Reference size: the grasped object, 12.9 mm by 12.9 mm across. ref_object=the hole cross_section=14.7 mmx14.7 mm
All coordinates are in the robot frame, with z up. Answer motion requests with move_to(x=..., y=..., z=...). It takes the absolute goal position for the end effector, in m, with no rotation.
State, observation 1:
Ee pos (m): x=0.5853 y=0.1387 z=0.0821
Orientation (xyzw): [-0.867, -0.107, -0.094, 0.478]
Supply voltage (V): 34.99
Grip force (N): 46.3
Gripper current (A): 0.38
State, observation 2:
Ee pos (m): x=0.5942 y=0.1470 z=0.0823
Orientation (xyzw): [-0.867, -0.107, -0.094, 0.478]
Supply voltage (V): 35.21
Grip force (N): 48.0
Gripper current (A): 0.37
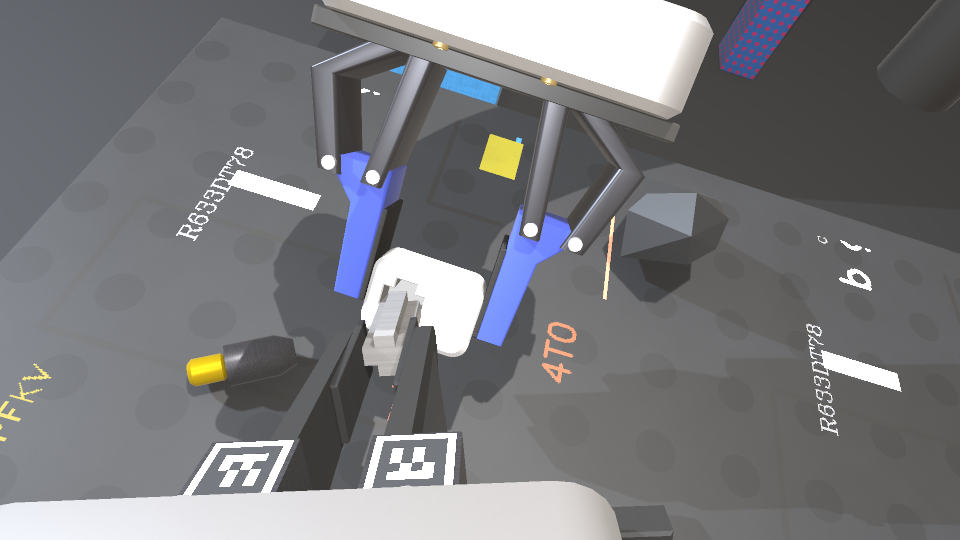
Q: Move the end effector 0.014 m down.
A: move_to(x=0.5942, y=0.1470, z=0.0683)
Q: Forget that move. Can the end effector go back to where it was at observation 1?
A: move_to(x=0.5853, y=0.1387, z=0.0821)
